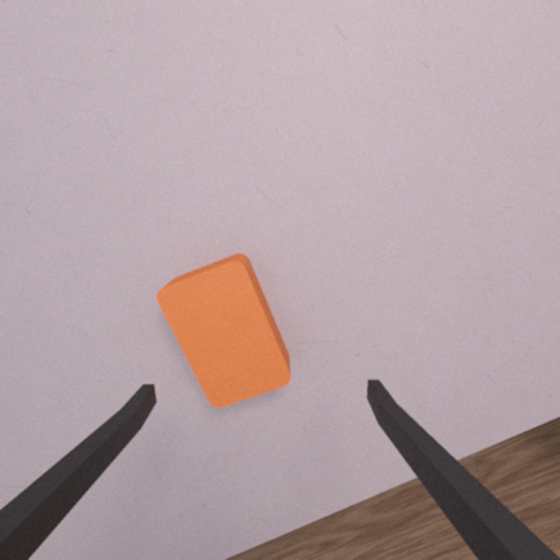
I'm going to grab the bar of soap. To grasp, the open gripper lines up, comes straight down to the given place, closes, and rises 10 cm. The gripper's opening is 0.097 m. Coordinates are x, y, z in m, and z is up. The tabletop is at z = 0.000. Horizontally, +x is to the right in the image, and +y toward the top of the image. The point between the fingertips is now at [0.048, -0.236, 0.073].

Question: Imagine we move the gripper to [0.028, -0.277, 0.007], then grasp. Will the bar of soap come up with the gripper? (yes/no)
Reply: no
